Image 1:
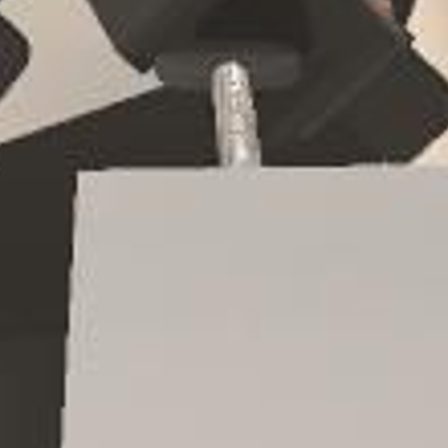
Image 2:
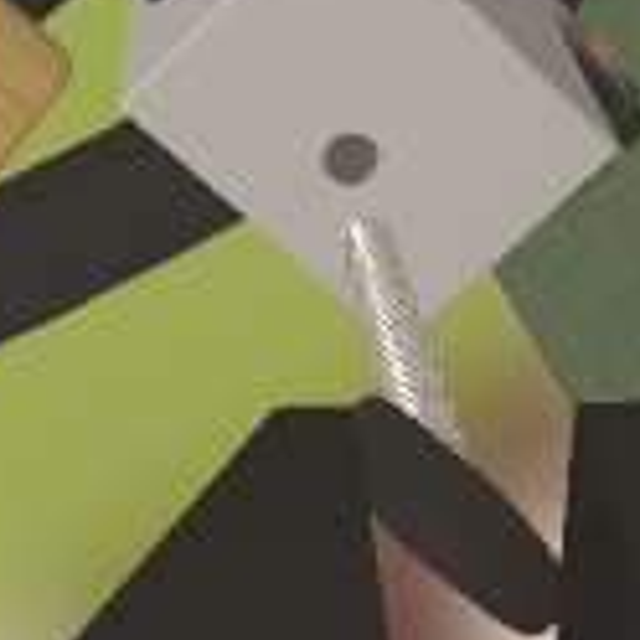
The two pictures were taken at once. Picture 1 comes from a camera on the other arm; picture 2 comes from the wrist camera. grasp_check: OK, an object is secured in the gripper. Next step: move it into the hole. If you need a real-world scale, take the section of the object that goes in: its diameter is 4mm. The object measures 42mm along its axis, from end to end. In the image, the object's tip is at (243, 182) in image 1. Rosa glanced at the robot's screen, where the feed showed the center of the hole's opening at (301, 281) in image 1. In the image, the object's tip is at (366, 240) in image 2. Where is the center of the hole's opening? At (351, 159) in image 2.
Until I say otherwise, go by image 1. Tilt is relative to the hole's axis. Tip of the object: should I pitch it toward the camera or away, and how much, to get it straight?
Away, 3°
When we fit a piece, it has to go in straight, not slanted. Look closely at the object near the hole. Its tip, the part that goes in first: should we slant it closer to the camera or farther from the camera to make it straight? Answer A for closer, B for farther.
B
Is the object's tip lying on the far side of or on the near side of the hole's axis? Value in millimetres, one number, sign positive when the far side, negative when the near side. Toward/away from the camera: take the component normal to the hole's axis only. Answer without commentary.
+1
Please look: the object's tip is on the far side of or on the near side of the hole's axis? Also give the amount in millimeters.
Far side, 1 mm
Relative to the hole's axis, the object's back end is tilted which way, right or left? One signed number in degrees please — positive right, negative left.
+1
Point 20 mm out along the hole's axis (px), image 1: (277, 175)
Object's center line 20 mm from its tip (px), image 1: (234, 111)
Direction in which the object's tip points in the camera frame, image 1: [0.00, 0.41, -0.91]
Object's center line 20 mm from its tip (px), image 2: (408, 374)
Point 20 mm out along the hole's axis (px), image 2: (369, 265)
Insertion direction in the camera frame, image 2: [-0.04, -0.45, 0.89]
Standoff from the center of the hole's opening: 23 mm
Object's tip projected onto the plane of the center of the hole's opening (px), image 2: (345, 120)
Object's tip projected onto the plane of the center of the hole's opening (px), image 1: (265, 305)
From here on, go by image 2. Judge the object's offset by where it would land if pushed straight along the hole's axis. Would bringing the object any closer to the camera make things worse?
Yes
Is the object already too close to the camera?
Yes
